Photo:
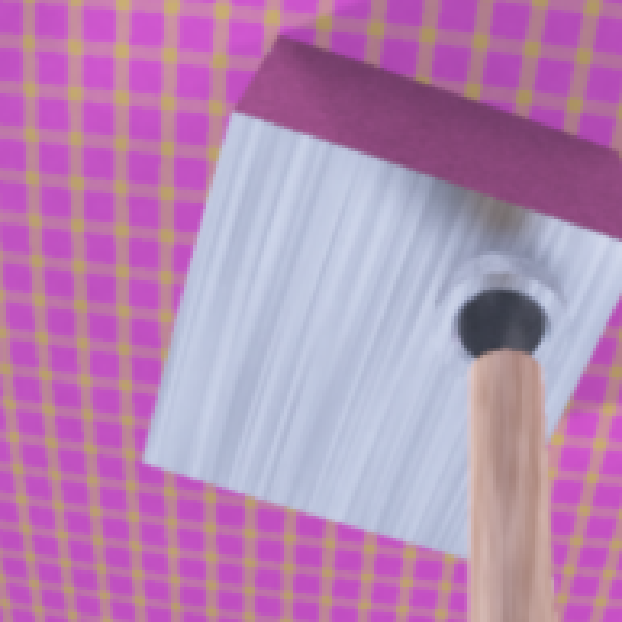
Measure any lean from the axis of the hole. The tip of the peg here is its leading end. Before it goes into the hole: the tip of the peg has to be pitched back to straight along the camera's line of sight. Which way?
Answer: Away from the lens
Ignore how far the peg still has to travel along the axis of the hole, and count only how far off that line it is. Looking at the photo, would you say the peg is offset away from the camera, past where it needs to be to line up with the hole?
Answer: No
